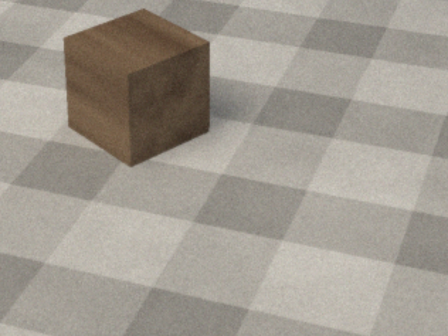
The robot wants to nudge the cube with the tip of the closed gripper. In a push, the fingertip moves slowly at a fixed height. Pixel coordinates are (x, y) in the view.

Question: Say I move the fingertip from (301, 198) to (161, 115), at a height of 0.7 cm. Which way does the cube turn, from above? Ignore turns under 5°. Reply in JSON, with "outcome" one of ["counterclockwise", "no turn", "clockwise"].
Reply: {"outcome": "no turn"}
